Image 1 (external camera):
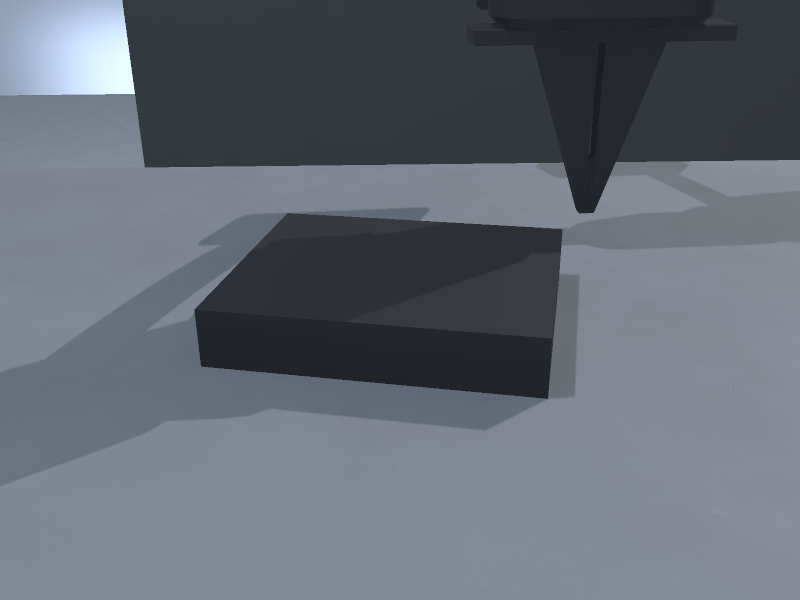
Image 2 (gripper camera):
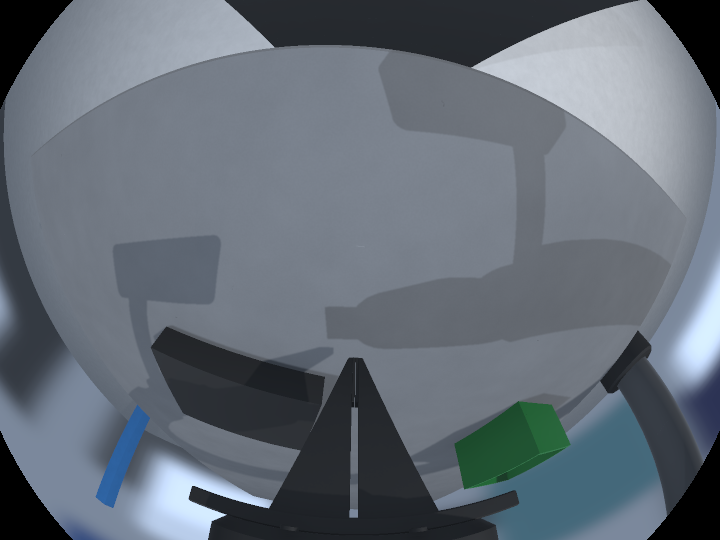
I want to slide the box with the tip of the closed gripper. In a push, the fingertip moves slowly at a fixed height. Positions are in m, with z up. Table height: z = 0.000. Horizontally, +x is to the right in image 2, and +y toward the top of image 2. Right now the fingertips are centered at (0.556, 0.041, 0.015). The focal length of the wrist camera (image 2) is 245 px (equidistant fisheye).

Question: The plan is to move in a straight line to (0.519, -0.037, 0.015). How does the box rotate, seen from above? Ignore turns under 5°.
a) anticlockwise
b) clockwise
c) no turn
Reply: b

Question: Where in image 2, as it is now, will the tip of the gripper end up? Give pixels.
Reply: (305, 425)
